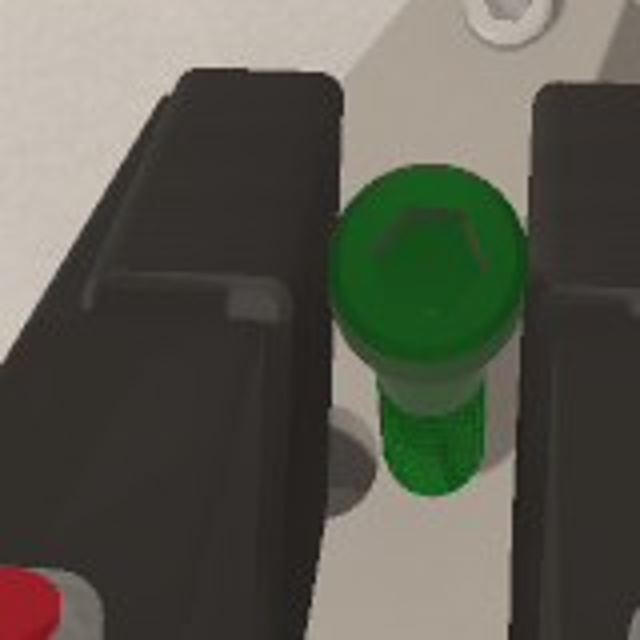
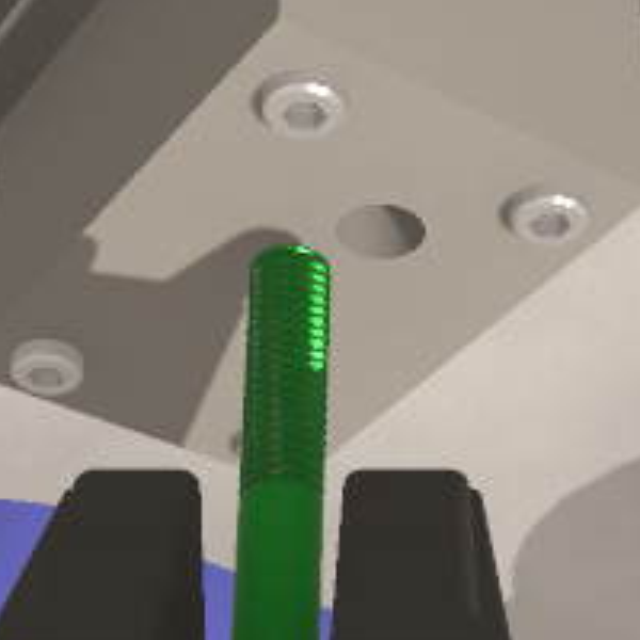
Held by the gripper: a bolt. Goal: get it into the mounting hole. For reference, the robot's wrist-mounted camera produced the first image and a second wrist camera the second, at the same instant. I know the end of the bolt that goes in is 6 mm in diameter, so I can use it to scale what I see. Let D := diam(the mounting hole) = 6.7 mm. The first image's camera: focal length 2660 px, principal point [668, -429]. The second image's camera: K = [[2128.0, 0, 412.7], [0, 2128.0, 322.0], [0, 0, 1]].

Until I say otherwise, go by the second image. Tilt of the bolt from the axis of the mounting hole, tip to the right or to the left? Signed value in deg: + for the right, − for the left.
0

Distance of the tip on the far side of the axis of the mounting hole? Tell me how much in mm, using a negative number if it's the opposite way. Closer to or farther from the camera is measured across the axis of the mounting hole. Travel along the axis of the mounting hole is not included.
1

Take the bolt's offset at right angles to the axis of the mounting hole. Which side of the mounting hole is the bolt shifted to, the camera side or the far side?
The far side, 1 mm.

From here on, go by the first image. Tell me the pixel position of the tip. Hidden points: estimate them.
[433, 446]

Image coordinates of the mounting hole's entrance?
[322, 461]

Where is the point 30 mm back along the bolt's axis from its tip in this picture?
[429, 308]

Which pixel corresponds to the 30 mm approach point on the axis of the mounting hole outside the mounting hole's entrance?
[296, 328]

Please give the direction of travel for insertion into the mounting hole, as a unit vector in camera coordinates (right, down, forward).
[-0.07, 0.51, 0.86]

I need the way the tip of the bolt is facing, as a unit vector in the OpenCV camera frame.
[-0.07, 0.51, 0.86]

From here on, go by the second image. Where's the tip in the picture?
[290, 267]

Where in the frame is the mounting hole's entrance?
[380, 232]

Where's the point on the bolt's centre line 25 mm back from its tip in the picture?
[278, 567]

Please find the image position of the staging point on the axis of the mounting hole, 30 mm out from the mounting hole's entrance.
[376, 591]

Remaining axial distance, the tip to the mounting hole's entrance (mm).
3 mm

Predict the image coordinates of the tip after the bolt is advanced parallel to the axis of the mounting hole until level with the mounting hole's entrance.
[292, 235]

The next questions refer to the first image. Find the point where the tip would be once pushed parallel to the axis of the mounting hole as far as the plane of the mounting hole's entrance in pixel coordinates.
[434, 457]
